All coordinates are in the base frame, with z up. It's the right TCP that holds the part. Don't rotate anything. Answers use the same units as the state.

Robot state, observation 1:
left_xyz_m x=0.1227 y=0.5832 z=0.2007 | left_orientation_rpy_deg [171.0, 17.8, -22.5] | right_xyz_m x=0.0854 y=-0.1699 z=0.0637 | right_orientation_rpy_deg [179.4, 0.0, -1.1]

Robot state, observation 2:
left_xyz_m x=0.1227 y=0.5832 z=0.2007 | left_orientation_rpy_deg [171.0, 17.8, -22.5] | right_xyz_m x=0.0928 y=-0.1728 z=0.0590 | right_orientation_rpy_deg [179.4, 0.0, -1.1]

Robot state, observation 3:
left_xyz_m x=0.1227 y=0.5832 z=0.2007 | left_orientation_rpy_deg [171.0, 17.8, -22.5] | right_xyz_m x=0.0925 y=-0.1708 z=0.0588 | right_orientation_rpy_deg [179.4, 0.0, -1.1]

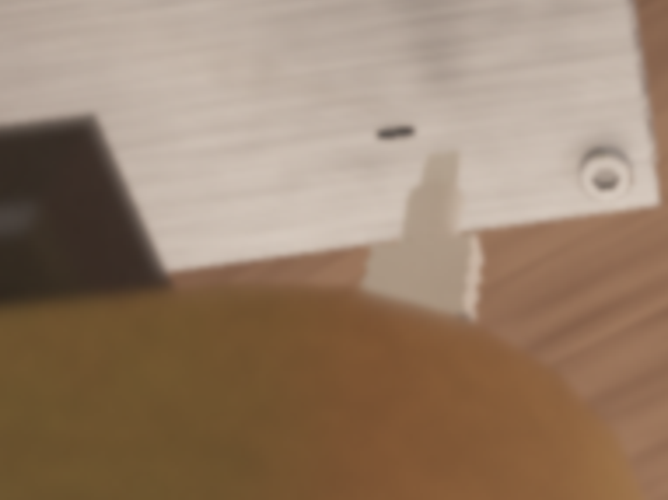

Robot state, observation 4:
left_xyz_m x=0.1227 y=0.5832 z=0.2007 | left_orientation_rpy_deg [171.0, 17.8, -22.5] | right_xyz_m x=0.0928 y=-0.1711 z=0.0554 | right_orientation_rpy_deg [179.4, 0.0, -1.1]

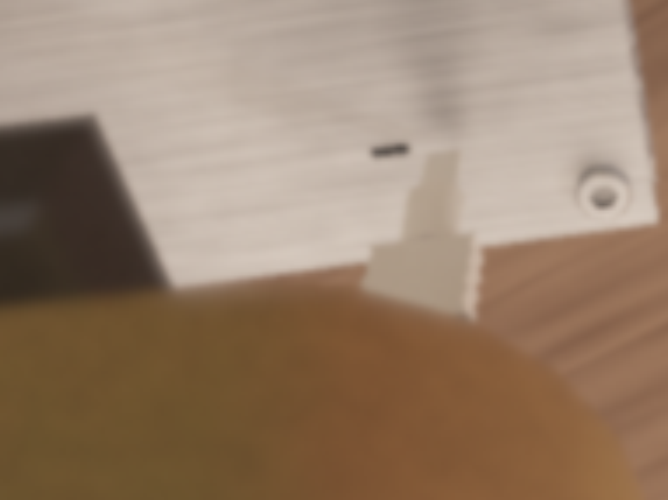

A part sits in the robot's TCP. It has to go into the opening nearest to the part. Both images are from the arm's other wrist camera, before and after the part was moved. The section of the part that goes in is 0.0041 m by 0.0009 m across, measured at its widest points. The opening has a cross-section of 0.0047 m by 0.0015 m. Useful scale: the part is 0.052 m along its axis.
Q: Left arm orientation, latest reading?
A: [171.0, 17.8, -22.5]
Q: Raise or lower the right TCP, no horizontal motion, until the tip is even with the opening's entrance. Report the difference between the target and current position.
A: x=0.0000 y=0.0000 z=-0.0023
